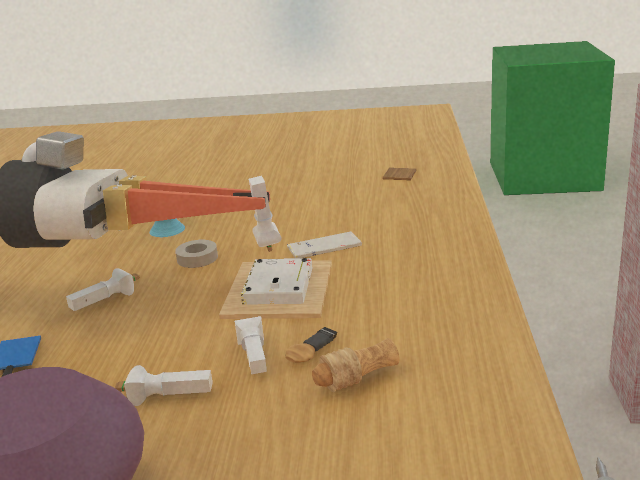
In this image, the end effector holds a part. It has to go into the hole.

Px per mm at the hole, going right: 1.2
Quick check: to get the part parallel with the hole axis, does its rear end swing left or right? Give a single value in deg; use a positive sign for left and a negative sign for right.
-3.4
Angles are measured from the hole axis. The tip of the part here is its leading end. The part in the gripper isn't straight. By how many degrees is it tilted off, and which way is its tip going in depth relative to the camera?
10.2°, tip away from the camera
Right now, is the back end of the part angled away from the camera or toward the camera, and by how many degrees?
Toward the camera, 10.2 degrees
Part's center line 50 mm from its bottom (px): (259, 196)
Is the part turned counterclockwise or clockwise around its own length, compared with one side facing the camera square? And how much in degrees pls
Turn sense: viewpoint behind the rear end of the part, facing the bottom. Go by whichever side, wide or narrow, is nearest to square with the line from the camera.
Hard to tell from this view: probably between 15.0 degrees clockwise and 32.0 degrees counterclockwise. I'd look again from closer, or from another side.
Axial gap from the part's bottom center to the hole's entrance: 28.0 mm
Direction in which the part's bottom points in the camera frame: [0.11, 0.82, 0.56]
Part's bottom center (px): (269, 249)
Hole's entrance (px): (275, 280)
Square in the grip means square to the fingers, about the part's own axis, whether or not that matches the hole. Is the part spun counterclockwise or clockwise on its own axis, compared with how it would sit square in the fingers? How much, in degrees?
Can't tell exactly from this view: somewhere between 1.0 degrees clockwise and 46.0 degrees counterclockwise. A closer look or another angle would help.
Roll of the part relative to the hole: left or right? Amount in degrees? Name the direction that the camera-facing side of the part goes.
Can't tell exactly from this view: probably between 4.0 degrees right and 51.0 degrees right. I'd look again from closer, or from another side.
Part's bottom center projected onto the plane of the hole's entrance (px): (273, 280)
